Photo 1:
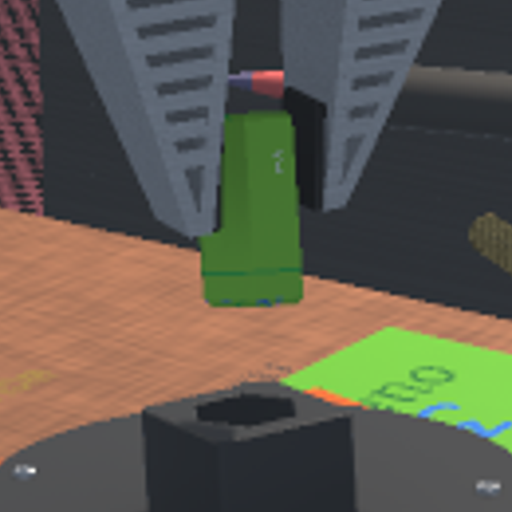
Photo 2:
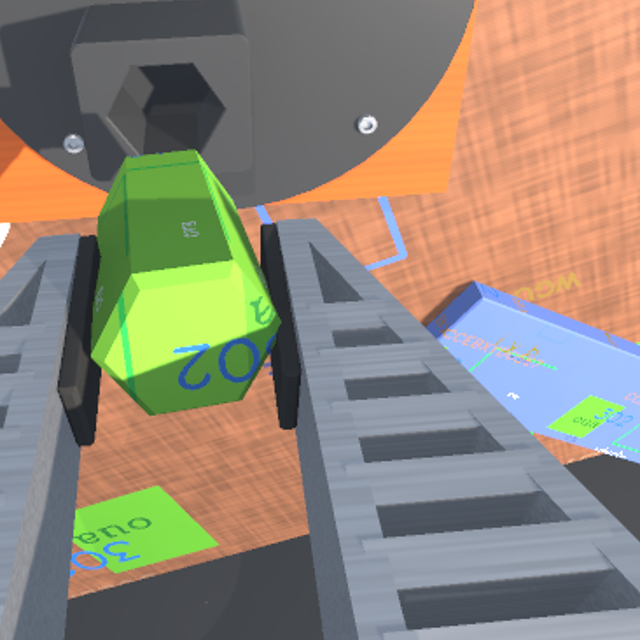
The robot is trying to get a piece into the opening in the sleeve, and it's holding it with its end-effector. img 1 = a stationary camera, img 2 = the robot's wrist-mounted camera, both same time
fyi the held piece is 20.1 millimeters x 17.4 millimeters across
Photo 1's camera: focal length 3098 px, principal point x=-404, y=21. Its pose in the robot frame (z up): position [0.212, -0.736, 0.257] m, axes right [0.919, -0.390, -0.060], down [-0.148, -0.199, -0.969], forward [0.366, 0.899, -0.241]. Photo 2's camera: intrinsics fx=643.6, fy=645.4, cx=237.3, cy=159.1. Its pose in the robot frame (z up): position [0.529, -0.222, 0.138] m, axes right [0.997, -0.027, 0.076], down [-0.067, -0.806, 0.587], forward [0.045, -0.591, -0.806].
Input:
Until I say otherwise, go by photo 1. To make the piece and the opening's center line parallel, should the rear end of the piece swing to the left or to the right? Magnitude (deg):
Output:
0°

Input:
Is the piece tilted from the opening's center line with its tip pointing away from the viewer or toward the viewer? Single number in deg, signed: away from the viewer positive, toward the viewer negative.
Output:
-12

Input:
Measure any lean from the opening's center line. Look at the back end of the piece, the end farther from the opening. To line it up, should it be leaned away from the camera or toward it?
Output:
Toward it

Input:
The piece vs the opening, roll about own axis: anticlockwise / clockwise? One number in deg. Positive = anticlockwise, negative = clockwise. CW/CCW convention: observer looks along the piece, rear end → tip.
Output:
0

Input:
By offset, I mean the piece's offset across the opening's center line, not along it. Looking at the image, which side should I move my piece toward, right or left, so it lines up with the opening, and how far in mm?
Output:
Left, 2 mm

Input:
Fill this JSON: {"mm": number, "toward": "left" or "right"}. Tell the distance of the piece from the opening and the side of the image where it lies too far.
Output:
{"mm": 2, "toward": "right"}

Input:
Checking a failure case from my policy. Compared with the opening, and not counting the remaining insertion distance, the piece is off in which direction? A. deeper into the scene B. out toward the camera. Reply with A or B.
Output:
B

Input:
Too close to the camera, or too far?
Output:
Too close.

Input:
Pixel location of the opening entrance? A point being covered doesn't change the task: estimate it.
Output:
x=245, y=409

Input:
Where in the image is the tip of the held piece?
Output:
x=253, y=304

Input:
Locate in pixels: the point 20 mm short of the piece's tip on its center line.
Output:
x=246, y=195

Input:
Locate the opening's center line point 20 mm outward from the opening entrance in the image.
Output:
x=239, y=305

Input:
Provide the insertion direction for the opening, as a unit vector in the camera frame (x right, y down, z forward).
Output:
[0.09, 0.98, 0.17]

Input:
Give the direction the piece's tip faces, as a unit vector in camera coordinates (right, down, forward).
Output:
[0.05, 1.00, -0.04]

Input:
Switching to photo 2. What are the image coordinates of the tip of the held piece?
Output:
x=165, y=204

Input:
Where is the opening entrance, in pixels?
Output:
x=166, y=113

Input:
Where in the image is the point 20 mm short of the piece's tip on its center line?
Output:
x=177, y=272

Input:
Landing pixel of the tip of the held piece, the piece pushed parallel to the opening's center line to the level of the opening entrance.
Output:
x=168, y=136

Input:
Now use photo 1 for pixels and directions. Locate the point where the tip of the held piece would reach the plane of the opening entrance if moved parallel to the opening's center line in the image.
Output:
x=259, y=415

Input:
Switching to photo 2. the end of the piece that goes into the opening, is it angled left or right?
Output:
left

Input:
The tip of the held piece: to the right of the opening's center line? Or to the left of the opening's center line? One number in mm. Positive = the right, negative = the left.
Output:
1

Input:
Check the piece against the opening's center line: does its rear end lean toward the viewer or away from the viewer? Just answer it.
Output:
Toward

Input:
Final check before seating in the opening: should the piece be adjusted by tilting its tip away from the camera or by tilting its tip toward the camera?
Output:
It should be adjusted by tilting its tip 11° toward the camera.

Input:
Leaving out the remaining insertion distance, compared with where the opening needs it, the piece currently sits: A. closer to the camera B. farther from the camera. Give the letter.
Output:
B

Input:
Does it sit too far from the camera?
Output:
Yes.
